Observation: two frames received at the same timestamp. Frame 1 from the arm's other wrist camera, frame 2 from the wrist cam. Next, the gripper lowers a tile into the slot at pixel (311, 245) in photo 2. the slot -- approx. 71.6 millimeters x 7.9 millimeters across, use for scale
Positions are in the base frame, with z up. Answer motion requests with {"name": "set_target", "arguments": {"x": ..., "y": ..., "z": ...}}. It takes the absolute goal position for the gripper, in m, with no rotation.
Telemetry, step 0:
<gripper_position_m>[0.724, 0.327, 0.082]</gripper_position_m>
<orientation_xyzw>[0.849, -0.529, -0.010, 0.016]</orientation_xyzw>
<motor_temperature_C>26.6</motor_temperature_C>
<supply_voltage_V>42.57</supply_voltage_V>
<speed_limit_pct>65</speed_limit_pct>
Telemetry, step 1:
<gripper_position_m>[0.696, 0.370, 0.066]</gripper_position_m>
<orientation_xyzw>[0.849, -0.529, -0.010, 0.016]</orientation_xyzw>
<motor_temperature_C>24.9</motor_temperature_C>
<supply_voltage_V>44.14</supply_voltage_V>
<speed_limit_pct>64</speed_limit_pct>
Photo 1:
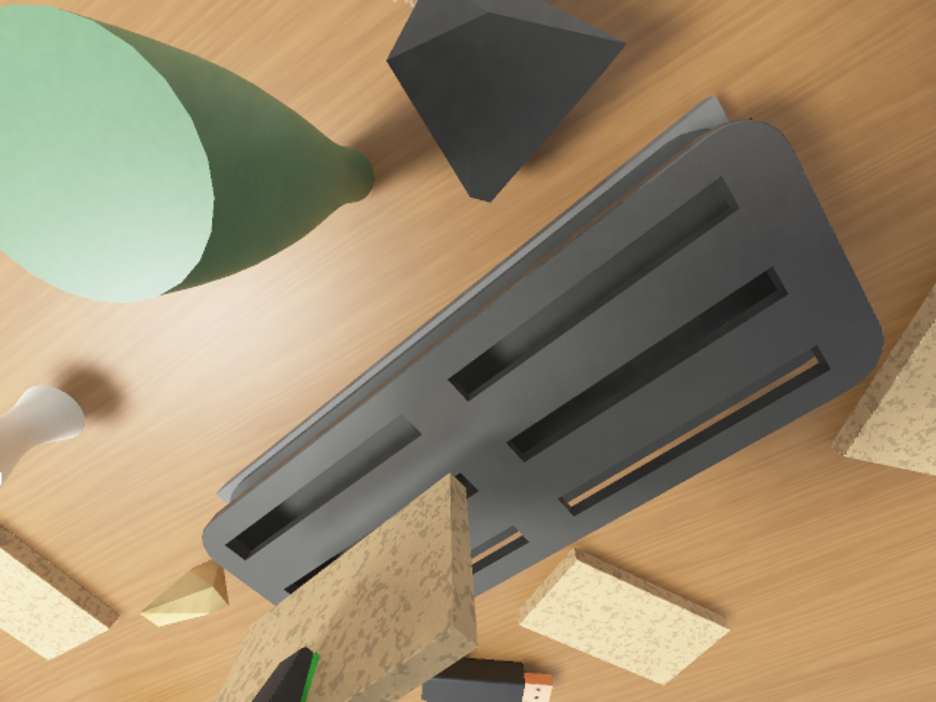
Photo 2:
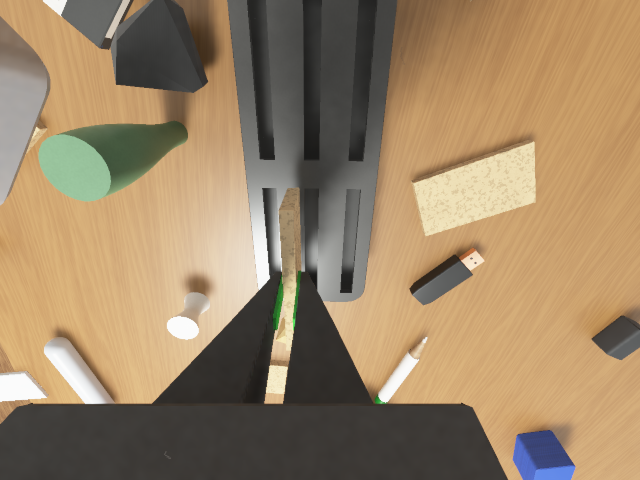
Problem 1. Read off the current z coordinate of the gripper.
0.066 m
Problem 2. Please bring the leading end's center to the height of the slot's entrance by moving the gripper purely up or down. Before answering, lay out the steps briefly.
Now at [0.696, 0.370, 0.066]
Move by [0.000, 0.000, -0.014]
x: 0.696 + 0.000 = 0.696
y: 0.370 + 0.000 = 0.370
z: 0.066 - 0.014 = 0.052
Answer: {"name": "set_target", "arguments": {"x": 0.696, "y": 0.370, "z": 0.052}}
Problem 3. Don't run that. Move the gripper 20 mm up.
{"name": "set_target", "arguments": {"x": 0.696, "y": 0.370, "z": 0.086}}
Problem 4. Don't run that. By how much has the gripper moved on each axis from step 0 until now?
[-0.028, 0.043, -0.016]
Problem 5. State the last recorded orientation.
[0.849, -0.529, -0.010, 0.016]
